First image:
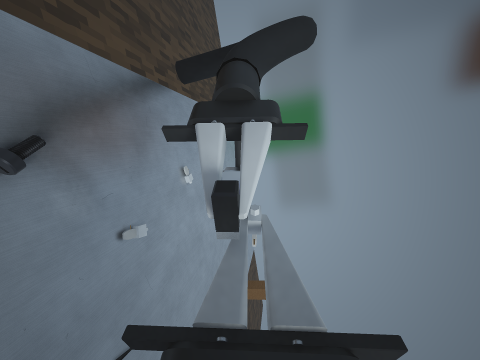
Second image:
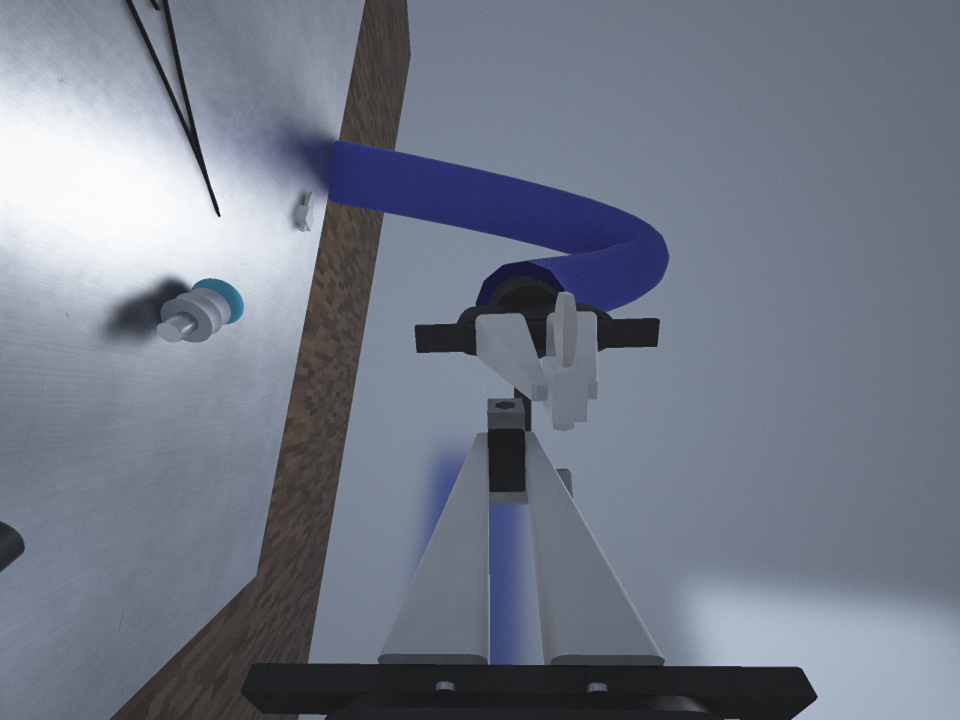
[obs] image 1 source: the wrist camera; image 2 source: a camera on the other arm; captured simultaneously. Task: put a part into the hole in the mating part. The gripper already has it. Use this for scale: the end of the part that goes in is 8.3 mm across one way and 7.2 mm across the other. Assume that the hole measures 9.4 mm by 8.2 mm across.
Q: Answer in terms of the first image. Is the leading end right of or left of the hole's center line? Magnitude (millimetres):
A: 19.8 mm right
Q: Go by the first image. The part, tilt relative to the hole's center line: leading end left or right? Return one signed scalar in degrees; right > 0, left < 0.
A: 0
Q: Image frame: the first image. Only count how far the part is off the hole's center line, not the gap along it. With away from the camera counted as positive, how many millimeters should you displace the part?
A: -26.2 mm
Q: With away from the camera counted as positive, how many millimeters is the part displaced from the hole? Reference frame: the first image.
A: 26.2 mm
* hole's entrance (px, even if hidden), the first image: [229, 230]
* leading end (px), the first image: [254, 207]
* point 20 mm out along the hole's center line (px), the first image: [230, 248]
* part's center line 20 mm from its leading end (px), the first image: [254, 224]
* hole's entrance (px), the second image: [505, 405]
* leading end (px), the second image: [562, 426]
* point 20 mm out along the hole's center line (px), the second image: [504, 358]
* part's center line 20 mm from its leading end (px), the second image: [563, 370]
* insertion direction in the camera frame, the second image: [0.03, 0.97, 0.25]
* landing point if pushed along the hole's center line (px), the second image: [562, 433]
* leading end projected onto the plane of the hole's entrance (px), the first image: [254, 205]
